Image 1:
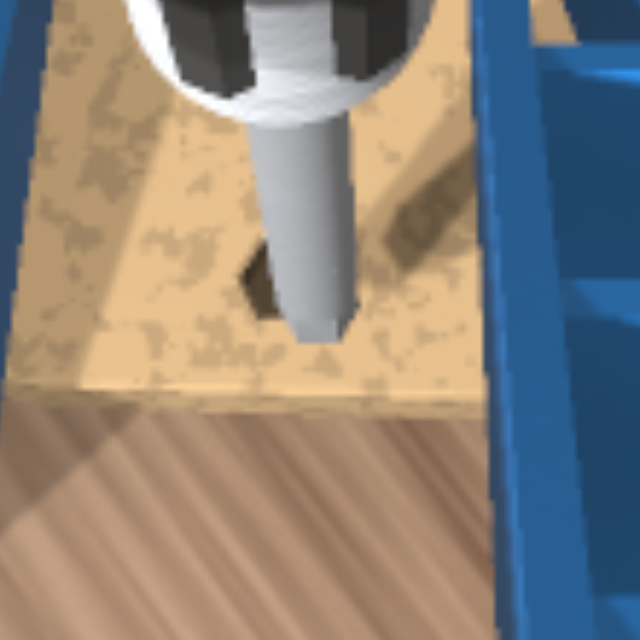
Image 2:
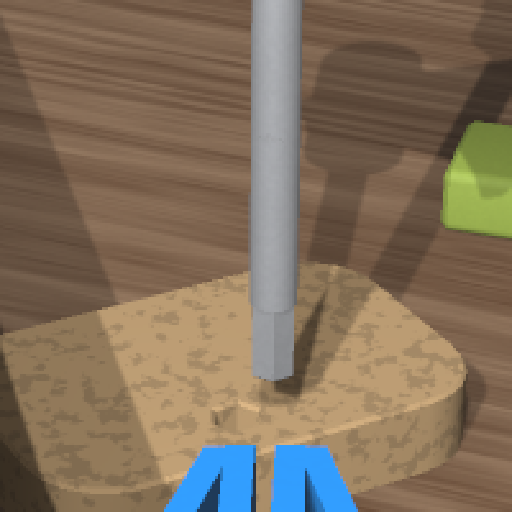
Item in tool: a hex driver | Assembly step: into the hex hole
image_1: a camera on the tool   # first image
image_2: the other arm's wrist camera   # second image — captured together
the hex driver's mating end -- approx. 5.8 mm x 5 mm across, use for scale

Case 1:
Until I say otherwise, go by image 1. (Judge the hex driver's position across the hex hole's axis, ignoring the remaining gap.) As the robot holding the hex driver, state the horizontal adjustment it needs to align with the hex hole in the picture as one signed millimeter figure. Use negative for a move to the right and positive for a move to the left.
+3 mm
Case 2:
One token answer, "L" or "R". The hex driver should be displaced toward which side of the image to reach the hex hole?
L
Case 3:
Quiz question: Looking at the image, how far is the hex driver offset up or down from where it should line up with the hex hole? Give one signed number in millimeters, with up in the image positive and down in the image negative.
-4 mm
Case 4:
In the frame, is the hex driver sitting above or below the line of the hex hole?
Below
